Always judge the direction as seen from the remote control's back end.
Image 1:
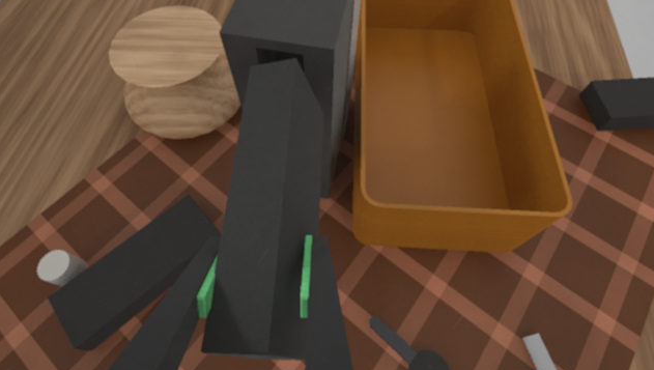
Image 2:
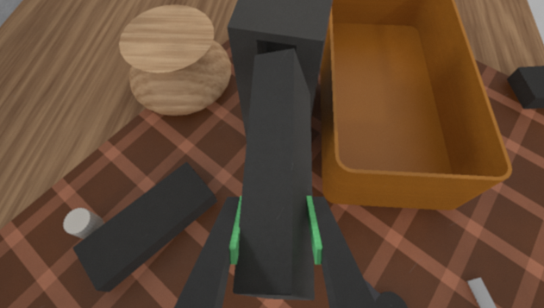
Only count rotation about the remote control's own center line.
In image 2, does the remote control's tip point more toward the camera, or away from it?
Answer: Away
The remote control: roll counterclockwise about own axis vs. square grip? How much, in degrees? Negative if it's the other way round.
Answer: 16
